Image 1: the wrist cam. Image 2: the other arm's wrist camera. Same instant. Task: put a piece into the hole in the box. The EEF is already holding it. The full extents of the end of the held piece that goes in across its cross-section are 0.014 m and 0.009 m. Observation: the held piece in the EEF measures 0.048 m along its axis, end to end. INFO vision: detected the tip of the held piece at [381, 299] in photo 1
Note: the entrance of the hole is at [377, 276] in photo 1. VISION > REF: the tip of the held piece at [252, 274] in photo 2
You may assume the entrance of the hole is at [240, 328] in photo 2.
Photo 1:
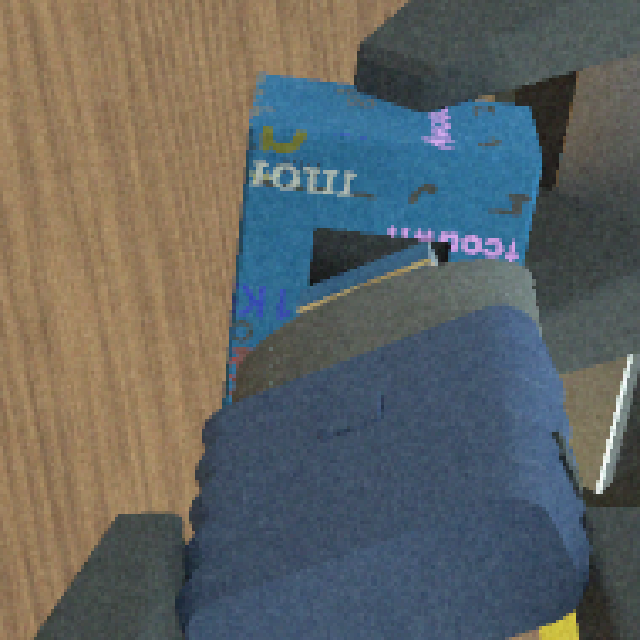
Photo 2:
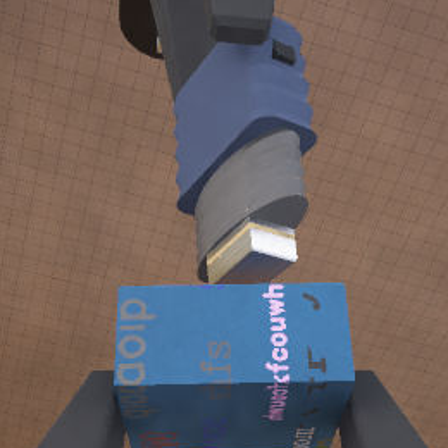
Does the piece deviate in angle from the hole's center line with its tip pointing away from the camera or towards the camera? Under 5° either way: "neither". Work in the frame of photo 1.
neither

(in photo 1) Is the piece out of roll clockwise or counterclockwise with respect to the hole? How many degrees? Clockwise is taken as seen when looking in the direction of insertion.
counterclockwise, 31°

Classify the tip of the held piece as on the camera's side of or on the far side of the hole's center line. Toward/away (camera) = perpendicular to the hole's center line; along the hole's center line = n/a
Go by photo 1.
camera's side

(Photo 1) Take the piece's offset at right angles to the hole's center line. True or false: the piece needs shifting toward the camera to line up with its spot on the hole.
False

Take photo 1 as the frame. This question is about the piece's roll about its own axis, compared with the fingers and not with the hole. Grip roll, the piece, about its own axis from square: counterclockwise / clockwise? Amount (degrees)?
counterclockwise, 23°

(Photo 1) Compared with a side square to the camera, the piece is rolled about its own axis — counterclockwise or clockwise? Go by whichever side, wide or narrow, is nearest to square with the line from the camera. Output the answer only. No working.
counterclockwise

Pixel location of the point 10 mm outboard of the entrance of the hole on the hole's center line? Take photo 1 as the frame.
[378, 320]

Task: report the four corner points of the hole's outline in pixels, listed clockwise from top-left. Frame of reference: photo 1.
[314, 226], [451, 242], [438, 323], [305, 308]

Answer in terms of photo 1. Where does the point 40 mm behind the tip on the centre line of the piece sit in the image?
[383, 547]

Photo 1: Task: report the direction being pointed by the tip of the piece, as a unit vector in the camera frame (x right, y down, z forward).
[-0.03, -0.50, 0.87]

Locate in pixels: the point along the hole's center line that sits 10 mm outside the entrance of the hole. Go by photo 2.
[238, 275]

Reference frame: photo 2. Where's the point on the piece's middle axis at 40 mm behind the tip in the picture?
[236, 96]

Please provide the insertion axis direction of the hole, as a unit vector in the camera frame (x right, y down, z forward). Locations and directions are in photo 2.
[0.03, 0.86, -0.50]

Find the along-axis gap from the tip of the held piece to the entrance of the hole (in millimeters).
10.2 mm

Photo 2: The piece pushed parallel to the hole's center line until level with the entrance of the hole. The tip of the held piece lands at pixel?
[254, 327]

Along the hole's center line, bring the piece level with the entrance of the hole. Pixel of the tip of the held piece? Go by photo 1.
[381, 255]

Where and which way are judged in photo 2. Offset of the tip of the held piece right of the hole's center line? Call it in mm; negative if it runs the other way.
2.4
